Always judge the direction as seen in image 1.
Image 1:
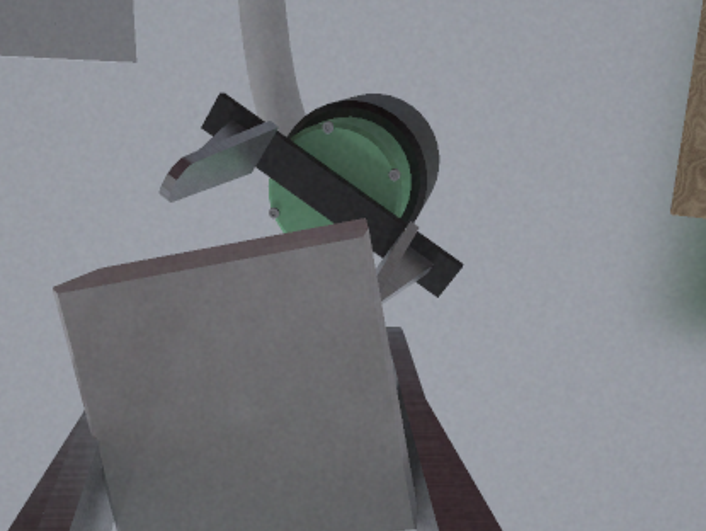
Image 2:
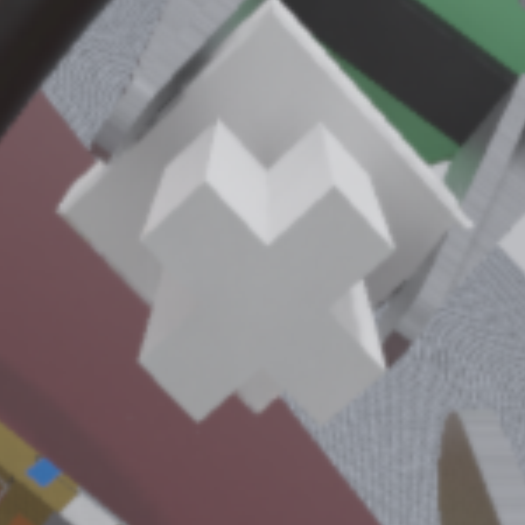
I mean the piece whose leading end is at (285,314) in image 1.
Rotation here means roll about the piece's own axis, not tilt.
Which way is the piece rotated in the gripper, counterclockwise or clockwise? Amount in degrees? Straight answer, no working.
12° counterclockwise
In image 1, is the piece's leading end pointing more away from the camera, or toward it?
away
